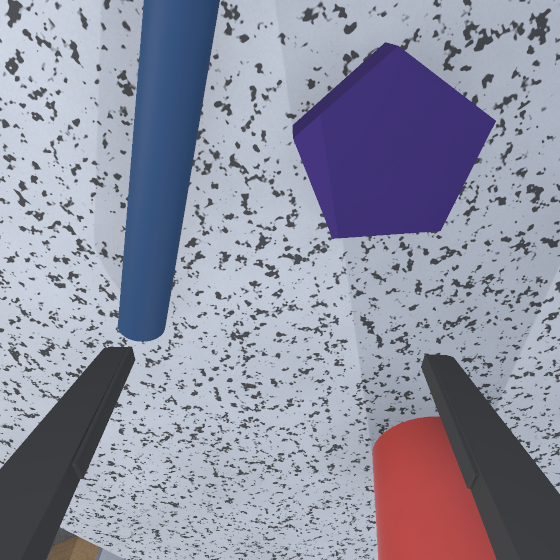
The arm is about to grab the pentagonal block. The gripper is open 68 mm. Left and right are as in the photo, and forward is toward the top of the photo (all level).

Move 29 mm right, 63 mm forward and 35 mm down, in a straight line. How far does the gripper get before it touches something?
All the way

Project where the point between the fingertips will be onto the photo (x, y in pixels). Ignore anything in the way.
(413, 36)

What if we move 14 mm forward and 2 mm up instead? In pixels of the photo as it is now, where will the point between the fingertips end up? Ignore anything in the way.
(278, 313)

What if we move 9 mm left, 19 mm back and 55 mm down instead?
(256, 288)

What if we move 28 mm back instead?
(278, 430)

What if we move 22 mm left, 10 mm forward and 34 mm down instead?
(206, 249)
